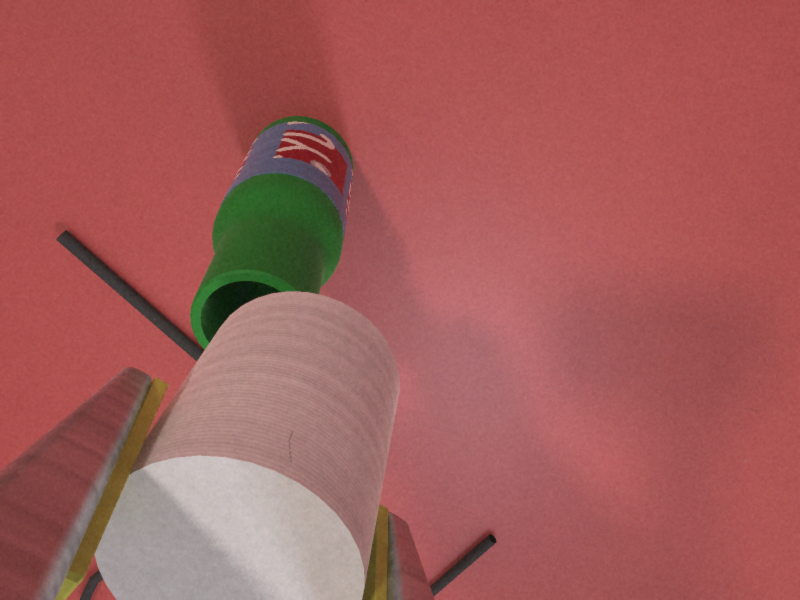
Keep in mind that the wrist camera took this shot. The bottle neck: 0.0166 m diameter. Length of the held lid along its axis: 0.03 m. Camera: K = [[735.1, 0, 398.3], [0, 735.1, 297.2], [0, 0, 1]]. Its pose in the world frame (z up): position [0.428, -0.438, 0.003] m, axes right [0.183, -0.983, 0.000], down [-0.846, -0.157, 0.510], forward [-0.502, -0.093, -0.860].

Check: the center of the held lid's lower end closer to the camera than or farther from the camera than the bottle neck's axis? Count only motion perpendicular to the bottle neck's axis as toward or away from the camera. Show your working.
Leading end at (304, 377), bottle neck at (251, 324)
Gap along the axis ≈ 13.6 mm
Pushed straight on, it lands at (315, 316)
Its miss has a component of 22.8 px closer to the camera
Scale that way ≈ 6.18 px/mm
Offset = 22.8 / 6.18 = 3.7 mm
Answer: Closer
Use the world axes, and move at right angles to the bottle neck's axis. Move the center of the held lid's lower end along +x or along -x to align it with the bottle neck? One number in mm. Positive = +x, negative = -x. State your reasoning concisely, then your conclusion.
Move right ≈ -8.1 mm, along [-0.10, -0.99, 0.00]
Move farther from the camera ≈ 3.7 mm, along [-0.99, 0.10, 0.00]
x: -8.1 × -0.1 + 3.7 × -0.99 = -2.9 mm
Answer: -2.9
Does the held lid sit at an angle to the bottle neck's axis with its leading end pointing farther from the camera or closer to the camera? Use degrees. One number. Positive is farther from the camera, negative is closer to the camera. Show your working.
If it were straight, the held lid would be seen about 37° from end-on
It's seen about 34° from end-on
Its rear end leans 37 - 34 = 3° closer to the camera, so its leading end points farther from the camera
Answer: 3
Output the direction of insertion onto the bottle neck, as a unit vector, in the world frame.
[0.00, 0.00, -1.00]
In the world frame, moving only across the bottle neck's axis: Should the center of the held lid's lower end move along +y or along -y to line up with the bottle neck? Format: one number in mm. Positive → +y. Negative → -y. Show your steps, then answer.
Move right ≈ -8.1 mm, along [-0.10, -0.99, 0.00]
Move farther from the camera ≈ 3.7 mm, along [-0.99, 0.10, 0.00]
y: -8.1 × -0.99 + 3.7 × 0.1 = 8.4 mm
Answer: 8.4
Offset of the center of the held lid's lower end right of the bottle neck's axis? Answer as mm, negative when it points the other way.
8.1
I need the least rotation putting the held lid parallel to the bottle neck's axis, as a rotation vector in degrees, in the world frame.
[6, -4, 0]
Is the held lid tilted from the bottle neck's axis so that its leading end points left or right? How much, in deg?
7° right
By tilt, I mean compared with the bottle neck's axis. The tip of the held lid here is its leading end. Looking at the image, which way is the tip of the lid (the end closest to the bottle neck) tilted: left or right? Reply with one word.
right
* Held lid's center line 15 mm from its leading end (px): (272, 456)
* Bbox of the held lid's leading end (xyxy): [210, 290, 399, 454]
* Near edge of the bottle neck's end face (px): (262, 273)
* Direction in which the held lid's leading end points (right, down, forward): [0.10, -0.43, 0.90]
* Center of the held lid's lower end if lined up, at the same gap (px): (231, 385)
